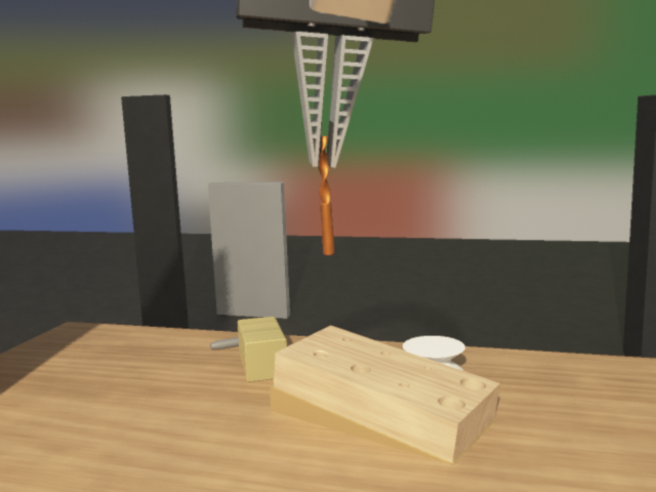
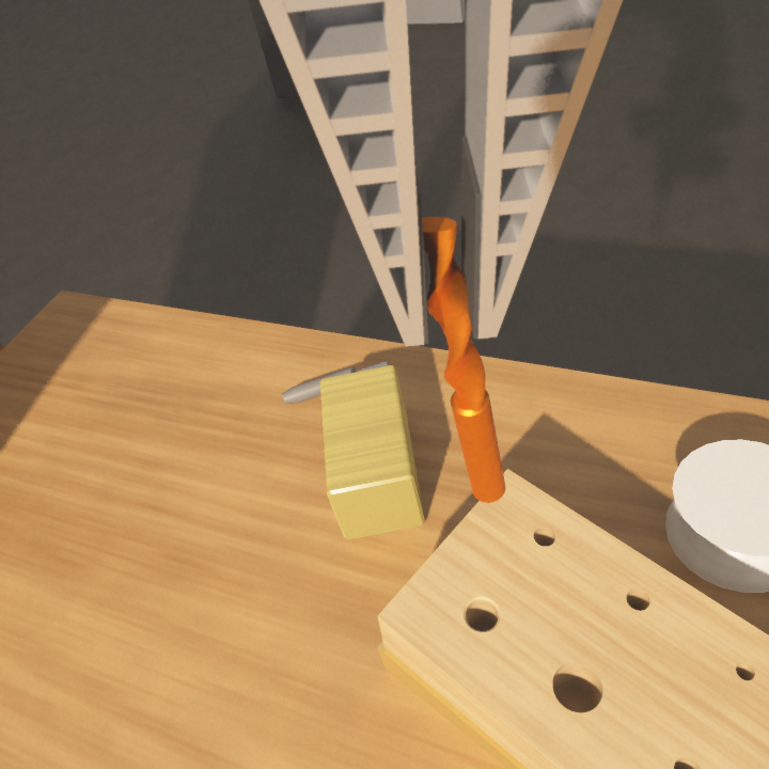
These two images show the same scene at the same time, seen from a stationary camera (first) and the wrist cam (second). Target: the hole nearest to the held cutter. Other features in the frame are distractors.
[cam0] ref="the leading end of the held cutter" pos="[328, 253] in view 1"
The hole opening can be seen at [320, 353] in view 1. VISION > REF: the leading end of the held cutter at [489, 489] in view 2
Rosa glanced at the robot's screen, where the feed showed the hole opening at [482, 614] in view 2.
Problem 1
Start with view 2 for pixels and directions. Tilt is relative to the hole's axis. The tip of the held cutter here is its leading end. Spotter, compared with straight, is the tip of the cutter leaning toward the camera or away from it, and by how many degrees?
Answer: Away from the camera, 2°
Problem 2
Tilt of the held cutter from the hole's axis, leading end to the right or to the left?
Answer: Right
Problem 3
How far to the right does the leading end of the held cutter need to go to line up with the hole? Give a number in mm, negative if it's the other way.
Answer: 0
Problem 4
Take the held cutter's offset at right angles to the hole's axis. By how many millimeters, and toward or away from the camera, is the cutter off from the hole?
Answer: 1 mm toward the camera.
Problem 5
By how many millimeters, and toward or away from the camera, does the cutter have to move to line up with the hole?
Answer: 1 mm away from the camera.
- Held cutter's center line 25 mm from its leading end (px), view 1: [326, 222]
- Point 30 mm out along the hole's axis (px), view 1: [323, 319]
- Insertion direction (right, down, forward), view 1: [-0.07, 0.96, 0.27]
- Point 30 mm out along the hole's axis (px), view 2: [483, 577]
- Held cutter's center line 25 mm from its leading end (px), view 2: [477, 436]
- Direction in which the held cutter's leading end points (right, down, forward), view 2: [0.21, 0.61, 0.77]
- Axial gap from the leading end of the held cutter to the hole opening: 84 mm
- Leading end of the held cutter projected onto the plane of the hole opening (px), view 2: [482, 616]
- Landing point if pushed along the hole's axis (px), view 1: [321, 354]
